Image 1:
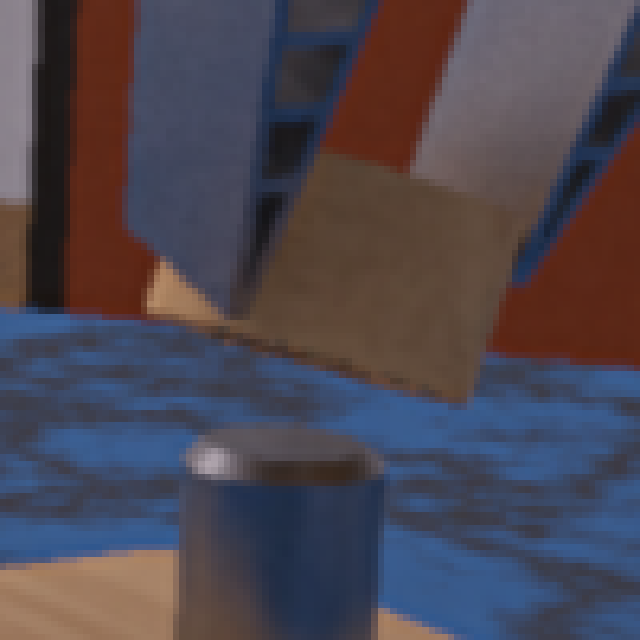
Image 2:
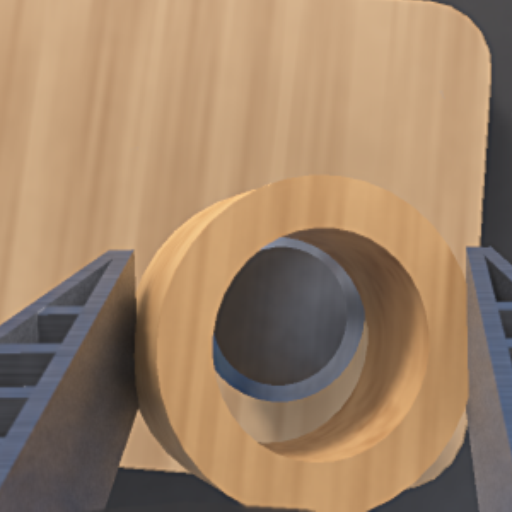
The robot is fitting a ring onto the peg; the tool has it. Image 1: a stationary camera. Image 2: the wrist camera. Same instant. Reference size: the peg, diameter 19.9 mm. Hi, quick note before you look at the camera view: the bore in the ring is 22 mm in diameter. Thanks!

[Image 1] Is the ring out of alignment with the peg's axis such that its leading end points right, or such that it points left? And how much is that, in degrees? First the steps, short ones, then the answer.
Leading end at (305, 359)
10 mm back along its center line: (335, 261)
If it were straight, that would be at (310, 258)
The difference has a component of 24.8 px right
At about 10.45 px/mm, that's 24.8 / 10.45 = 2.4 mm
Its tail end leans asin(2.4 / 10) = 14° that way, so its leading end points left
Final answer: Left, 14°
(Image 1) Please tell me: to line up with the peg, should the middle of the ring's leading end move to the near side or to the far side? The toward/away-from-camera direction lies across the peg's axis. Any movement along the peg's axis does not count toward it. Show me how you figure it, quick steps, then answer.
Leading end at (305, 359), peg at (284, 442)
Gap along the axis ≈ 8.8 mm
Pushed straight on, it lands at (300, 447)
Its miss has a component of 3.6 px to the near side
Scale that way ≈ 2.28 px/mm
Offset = 3.6 / 2.28 = 1.6 mm
Final answer: Far side
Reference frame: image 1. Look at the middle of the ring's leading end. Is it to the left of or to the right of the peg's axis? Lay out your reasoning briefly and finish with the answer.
Leading end at (305, 359), peg at (284, 442)
Gap along the axis ≈ 8.8 mm
Pushed straight on, it lands at (300, 447)
Its miss has a component of 15.7 px right
Scale that way ≈ 10.35 px/mm
Offset = 15.7 / 10.35 = 1.5 mm
Final answer: Right
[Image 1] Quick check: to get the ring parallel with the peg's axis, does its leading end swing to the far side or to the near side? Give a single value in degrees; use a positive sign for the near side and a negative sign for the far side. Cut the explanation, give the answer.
-14
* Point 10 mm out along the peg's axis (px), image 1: (290, 343)
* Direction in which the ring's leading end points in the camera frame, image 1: [-0.29, 0.96, 0.00]
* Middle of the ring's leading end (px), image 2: (273, 337)
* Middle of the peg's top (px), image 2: (279, 315)
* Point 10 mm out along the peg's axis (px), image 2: (272, 317)
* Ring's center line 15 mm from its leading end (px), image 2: (313, 341)
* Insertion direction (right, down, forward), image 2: [-0.03, 0.22, 0.97]
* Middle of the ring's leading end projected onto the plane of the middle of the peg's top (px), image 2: (279, 334)
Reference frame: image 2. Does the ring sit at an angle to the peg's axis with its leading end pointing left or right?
Left
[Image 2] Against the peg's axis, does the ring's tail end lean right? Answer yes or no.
Yes
